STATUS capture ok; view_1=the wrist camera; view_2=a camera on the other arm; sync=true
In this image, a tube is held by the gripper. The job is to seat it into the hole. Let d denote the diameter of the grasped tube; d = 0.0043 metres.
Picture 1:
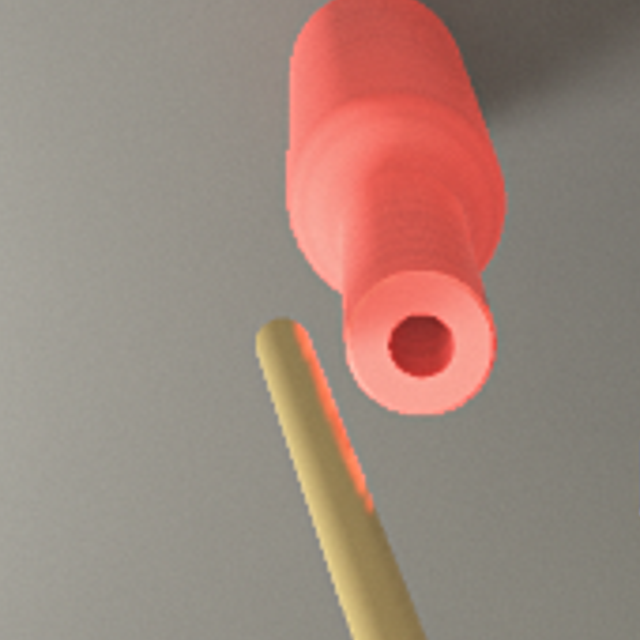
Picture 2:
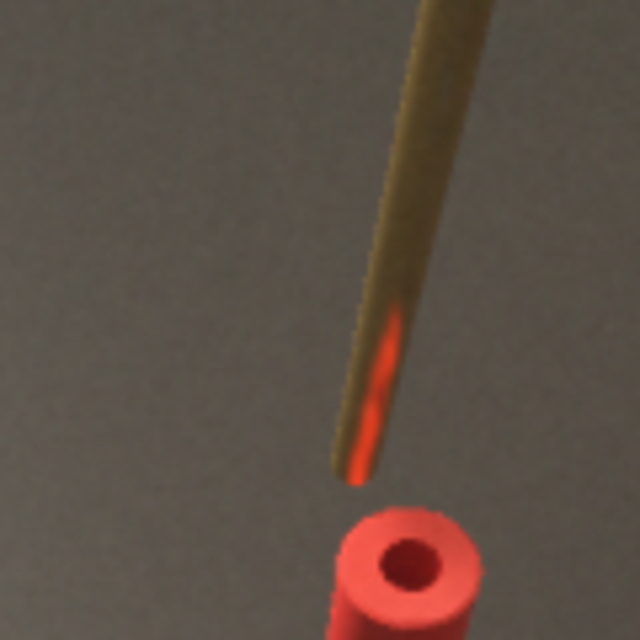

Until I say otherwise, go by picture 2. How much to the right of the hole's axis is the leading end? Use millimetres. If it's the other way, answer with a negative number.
-6.4

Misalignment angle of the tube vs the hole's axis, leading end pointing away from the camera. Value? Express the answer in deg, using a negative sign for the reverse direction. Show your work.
Leading end at (354, 463)
50 mm back along its center line: (435, 103)
If it were straight, that would be at (421, 2)
The difference has a component of 89.6 px nearer to the camera
At about 11.37 px/mm, that's 89.6 / 11.37 = 7.9 mm
Its back end leans asin(7.9 / 50) = 9° that way, so its leading end points further from the camera
So: 9

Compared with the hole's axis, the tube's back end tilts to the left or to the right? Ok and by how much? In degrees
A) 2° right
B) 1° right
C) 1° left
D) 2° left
A

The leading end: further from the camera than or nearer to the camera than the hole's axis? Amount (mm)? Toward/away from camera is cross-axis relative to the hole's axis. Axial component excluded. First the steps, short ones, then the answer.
Picture 2: leading end at (354, 463), hole at (410, 565)
Picture 1: leading end at (282, 343), hole at (421, 346)
Let g be the gap along the axis, d the offset away from picture 2's camera, and s the offset to the right in picture 2
s ≈ -6.4 mm
In picture 2 it looks 7.8 mm out along the axis: 0.56 g + 0.83 d + 0.03 s = 7.8
In picture 1 it looks -1.8 mm out along the axis: 0.35 g - 0.66 d - 0.66 s = -1.8
Solving: g = 0.4 mm, d = 9.3 mm
So: 9.3 mm further
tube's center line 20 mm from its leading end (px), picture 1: (323, 455)
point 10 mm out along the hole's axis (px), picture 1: (429, 391)
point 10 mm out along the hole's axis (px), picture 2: (424, 497)
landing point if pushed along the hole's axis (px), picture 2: (353, 467)
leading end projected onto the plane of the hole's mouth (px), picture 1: (282, 341)
